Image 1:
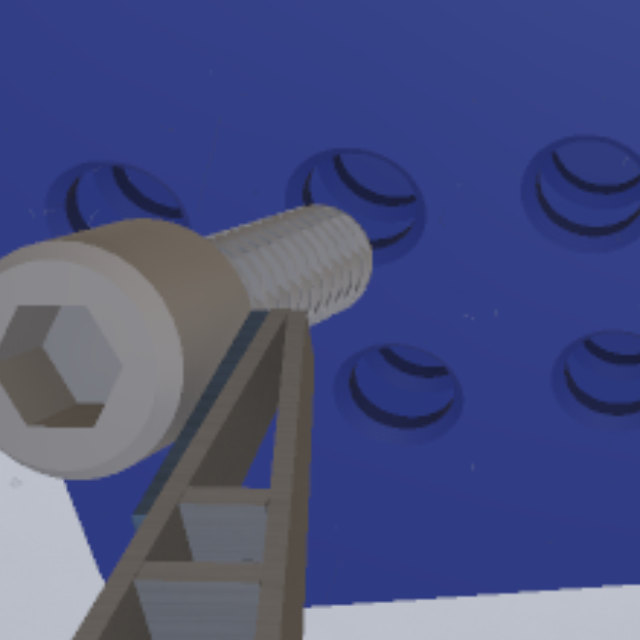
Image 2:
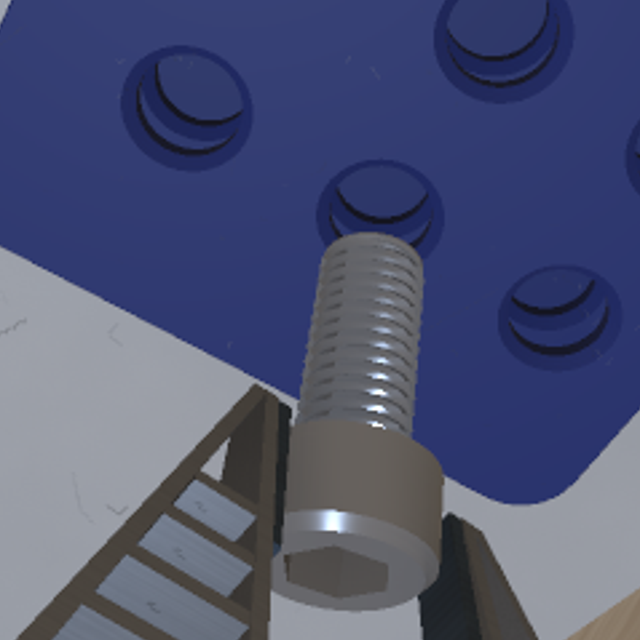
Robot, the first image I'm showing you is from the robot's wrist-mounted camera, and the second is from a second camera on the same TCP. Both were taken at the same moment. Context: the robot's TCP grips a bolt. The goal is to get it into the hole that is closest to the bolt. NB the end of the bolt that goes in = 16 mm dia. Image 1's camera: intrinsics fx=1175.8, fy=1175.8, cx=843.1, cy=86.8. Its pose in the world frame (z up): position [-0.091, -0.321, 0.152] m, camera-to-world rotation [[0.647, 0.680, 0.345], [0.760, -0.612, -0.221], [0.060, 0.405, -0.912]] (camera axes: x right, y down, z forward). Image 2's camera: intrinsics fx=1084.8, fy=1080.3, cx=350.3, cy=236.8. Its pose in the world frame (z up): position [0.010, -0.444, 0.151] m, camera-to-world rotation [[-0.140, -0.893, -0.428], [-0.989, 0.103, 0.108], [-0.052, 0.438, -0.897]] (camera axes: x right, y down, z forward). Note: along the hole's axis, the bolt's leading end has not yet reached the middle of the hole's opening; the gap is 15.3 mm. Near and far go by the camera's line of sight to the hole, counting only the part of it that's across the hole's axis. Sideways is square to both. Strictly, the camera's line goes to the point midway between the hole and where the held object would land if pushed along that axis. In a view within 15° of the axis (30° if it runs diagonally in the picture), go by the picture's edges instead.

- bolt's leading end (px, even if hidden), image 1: (322, 257)
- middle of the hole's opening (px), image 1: (356, 208)
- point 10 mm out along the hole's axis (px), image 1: (334, 242)
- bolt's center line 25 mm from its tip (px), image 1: (212, 302)
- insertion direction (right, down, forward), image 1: [-0.06, -0.41, 0.91]
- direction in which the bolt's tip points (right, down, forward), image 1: [0.09, -0.07, 0.99]
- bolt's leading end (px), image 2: (373, 264)
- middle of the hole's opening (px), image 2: (380, 218)
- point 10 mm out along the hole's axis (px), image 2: (378, 245)
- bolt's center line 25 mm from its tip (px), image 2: (356, 401)
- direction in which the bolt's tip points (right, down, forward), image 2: [0.10, -0.73, 0.67]
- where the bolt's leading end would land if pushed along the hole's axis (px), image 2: (376, 221)
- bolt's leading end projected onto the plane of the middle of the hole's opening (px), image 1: (356, 204)

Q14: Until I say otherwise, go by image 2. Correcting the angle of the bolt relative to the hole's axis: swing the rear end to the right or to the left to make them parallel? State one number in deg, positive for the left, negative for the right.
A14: -2.0

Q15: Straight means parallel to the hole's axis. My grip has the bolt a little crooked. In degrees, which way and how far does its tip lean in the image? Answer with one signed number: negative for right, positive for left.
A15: -2.0°

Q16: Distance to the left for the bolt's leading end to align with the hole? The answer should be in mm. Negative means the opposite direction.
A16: -0.6

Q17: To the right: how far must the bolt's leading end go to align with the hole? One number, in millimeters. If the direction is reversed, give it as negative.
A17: 0.6

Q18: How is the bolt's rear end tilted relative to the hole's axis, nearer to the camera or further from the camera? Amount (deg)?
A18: 21.5° further

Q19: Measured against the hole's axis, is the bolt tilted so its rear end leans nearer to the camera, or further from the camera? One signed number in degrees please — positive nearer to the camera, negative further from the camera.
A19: -21.5

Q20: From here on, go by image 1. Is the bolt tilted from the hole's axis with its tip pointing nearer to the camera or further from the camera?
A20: further
